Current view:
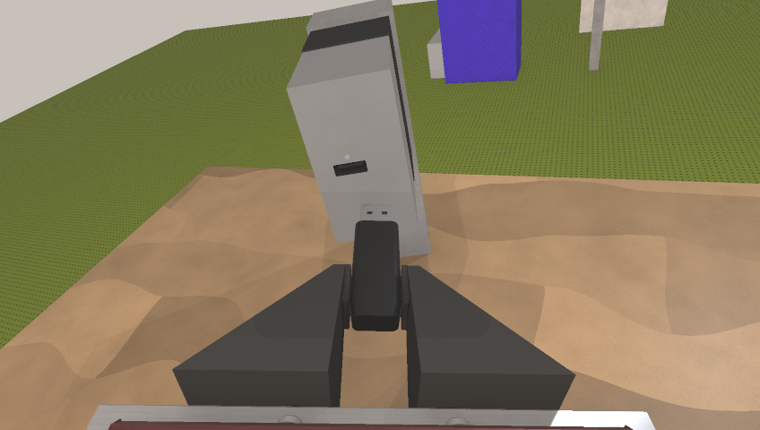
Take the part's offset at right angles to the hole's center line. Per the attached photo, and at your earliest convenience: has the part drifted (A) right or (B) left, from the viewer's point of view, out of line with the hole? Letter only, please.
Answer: A
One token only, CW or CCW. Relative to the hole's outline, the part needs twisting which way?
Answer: CCW
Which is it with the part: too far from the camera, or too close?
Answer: Too far from the camera, 11 mm.
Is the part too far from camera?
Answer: Yes
